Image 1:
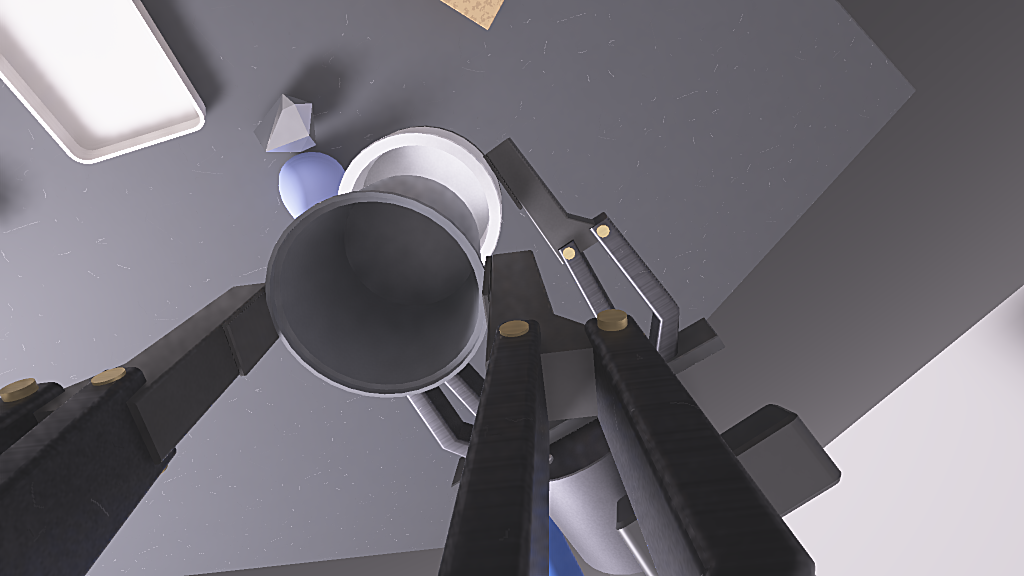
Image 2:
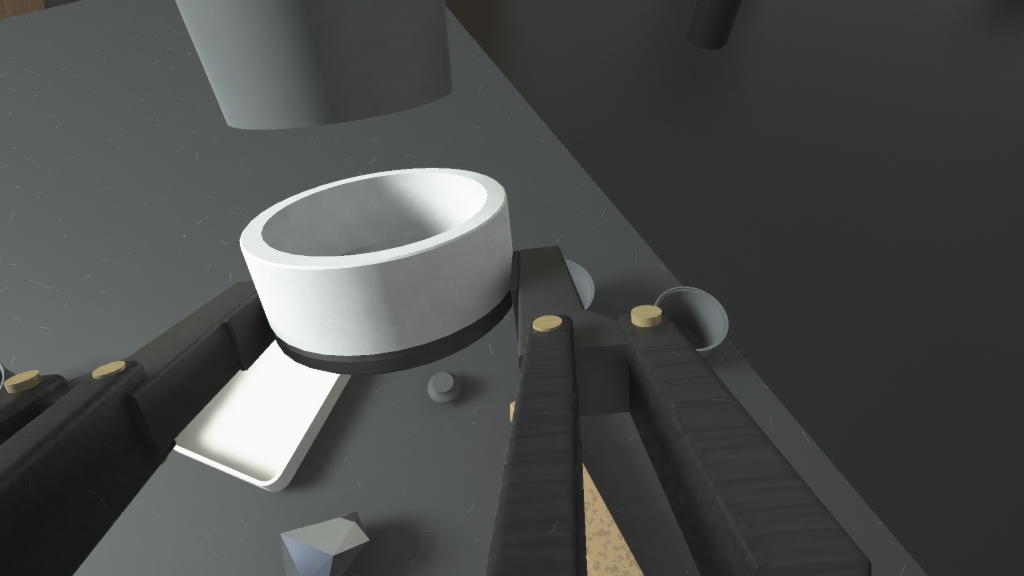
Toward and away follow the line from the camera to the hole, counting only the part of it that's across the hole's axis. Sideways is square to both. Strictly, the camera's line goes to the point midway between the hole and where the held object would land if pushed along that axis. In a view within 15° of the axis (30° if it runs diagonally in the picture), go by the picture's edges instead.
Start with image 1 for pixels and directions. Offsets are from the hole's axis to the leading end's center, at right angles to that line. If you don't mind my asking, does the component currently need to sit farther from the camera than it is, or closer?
closer
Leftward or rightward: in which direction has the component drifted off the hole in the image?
Rightward
